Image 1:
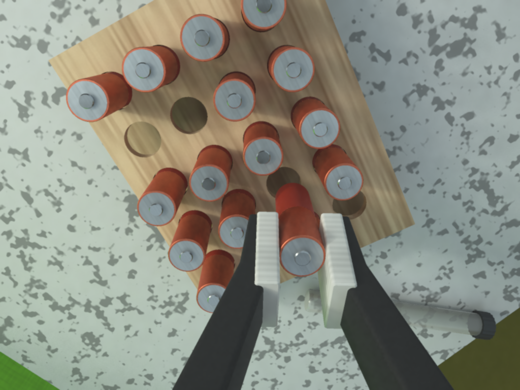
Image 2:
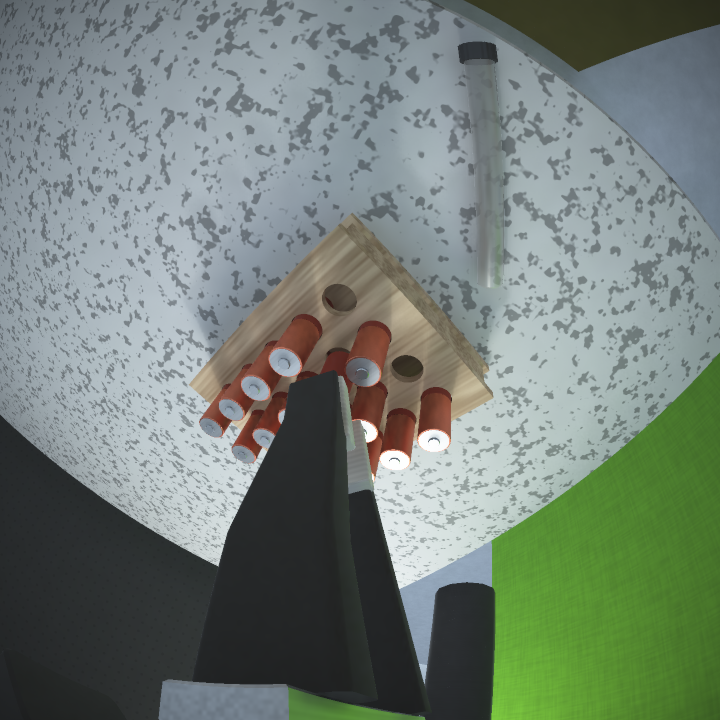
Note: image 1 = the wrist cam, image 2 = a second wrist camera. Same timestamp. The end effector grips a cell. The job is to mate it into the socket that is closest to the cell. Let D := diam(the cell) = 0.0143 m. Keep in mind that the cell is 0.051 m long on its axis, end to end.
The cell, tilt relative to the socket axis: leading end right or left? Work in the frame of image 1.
Right

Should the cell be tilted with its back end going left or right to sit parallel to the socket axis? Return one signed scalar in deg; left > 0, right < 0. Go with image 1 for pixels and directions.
-2

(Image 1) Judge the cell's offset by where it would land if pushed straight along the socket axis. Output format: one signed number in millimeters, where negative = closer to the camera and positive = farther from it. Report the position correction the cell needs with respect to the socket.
-4.6

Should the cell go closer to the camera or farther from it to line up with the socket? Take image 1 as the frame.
Closer
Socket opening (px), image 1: (283, 183)
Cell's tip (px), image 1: (292, 198)
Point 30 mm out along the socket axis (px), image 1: (290, 210)
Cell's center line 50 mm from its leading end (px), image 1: (302, 256)
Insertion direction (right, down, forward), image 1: [-0.02, -0.35, 0.94]
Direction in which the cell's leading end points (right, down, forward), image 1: [0.01, -0.34, 0.94]
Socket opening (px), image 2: (340, 361)
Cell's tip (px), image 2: (341, 364)
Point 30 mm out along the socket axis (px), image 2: (322, 402)
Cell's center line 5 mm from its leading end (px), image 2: (339, 371)
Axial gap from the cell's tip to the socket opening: 8.1 mm
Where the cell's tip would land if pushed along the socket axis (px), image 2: (346, 354)
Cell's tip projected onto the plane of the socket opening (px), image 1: (290, 192)
